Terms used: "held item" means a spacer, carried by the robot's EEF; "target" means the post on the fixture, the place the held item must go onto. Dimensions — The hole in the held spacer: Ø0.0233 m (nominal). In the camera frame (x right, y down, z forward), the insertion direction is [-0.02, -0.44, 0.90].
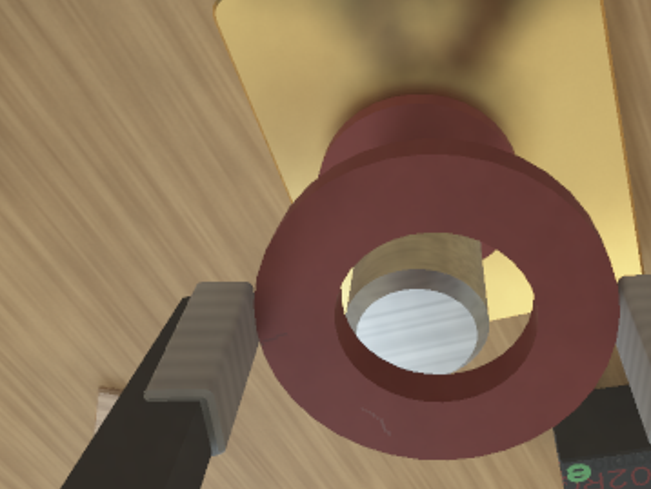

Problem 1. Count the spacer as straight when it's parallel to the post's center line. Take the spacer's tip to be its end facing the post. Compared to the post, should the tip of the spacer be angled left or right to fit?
Left.

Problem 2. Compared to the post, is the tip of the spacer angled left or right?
Right.

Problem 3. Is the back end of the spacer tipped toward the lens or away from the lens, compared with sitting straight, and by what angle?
Toward the lens, 6°

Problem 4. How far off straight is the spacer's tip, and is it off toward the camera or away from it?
6°, away from the camera

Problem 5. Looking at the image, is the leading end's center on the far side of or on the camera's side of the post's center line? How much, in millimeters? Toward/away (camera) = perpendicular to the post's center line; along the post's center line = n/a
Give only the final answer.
Camera's side, 18.5 mm

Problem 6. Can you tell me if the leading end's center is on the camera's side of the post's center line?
Yes

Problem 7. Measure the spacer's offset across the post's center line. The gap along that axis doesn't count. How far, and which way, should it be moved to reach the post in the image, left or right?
2.7 mm left

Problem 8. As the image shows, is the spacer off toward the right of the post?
Yes
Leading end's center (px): (437, 297)
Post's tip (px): (416, 336)
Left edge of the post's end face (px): (356, 336)
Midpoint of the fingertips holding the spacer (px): (436, 306)
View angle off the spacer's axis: 35°
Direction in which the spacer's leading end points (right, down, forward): [0.02, -0.34, 0.94]
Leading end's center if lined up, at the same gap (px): (415, 405)
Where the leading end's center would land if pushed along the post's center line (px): (436, 235)
